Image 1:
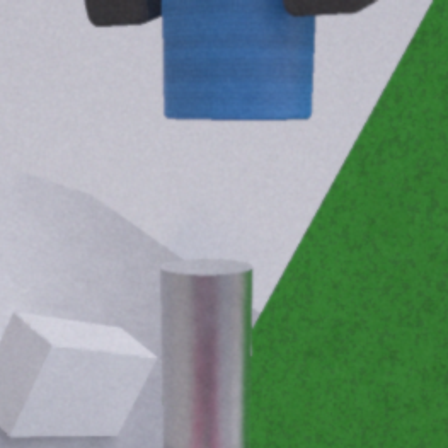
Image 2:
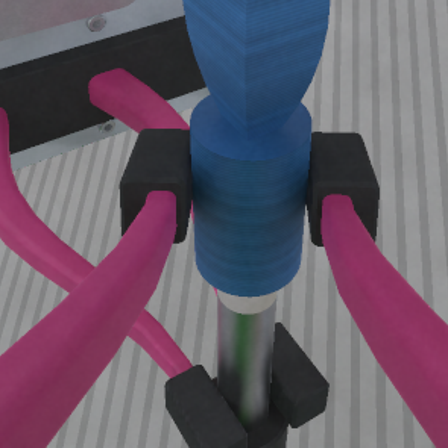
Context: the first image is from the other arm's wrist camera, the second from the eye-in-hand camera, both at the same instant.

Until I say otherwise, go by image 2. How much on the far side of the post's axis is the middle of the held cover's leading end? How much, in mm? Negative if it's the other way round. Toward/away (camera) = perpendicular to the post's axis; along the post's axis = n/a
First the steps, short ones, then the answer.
Image 2: leading end at (248, 255), post at (247, 289)
Image 1: leading end at (237, 119), post at (206, 266)
Let g be the gap along the axis, d the offset away from image 2's camera, and s the offset to the right in image 2
s ≈ -0.1 mm
In image 2 it looks 4.5 mm out along the axis: 0.63 g + 0.78 d = 4.5
In image 1 it looks 14.4 mm out along the axis: 0.99 g - 0.14 d + 0.09 s = 14.4
Solving: g = 13.8 mm, d = -5.4 mm
So: -5.4
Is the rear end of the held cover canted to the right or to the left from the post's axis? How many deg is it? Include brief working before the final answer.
Leading end at (248, 255)
30 mm back along its center line: (251, 77)
If it were straight, that would be at (254, 79)
The difference has a component of 2.7 px to the left
At about 8.73 px/mm, that's 2.7 / 8.73 = 0.3 mm
Its rear end leans asin(0.3 / 30) = 1° that way, so its leading end points to the right
So: 1 degree left
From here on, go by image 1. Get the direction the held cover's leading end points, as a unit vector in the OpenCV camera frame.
[0.00, 0.94, 0.34]
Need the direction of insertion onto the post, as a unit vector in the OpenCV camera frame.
[0.00, 0.94, 0.33]
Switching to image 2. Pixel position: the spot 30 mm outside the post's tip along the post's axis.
(252, 141)
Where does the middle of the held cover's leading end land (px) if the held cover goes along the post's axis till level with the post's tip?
(245, 318)
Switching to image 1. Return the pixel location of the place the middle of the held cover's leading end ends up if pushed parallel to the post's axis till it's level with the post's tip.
(235, 259)
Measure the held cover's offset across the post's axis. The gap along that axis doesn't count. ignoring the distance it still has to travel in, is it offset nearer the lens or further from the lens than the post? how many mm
further from the lens, 4.4 mm
